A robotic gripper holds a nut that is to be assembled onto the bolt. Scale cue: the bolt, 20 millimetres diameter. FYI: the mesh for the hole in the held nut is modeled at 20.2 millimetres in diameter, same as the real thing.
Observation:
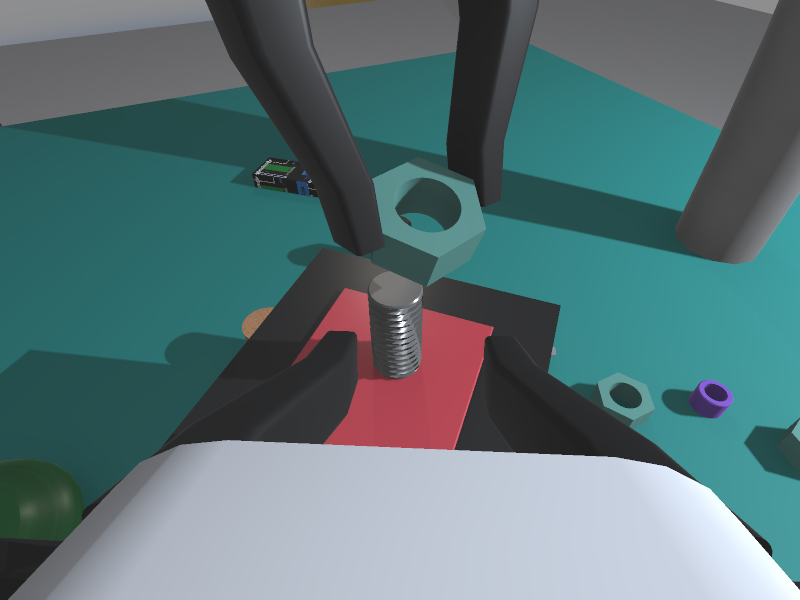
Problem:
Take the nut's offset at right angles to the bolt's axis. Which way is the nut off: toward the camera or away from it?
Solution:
Away from the camera, 4.4 mm.
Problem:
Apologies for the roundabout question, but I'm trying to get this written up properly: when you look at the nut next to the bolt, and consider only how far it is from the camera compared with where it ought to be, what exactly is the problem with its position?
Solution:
It's too far from the camera
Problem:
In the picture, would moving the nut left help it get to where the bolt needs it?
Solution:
Yes
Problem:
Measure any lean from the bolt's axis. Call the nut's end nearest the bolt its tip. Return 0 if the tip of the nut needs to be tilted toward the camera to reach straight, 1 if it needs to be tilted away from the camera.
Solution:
0
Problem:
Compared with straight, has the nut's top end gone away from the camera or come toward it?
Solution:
Toward
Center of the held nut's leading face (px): (417,237)
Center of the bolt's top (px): (395,287)
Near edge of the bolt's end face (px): (394,306)
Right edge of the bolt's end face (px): (421,287)
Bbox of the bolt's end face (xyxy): [369, 270, 421, 306]
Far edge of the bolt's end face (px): (395,270)
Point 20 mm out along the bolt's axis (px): (393,241)
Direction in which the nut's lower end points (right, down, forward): [-0.15, 0.46, 0.88]
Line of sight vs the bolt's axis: 47°
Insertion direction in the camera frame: [0.01, 0.71, 0.70]
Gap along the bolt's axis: 18.1 mm
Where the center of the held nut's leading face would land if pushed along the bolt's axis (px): (416,279)
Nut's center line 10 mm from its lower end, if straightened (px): (417,211)
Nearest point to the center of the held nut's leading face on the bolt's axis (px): (394,246)
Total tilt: 20°
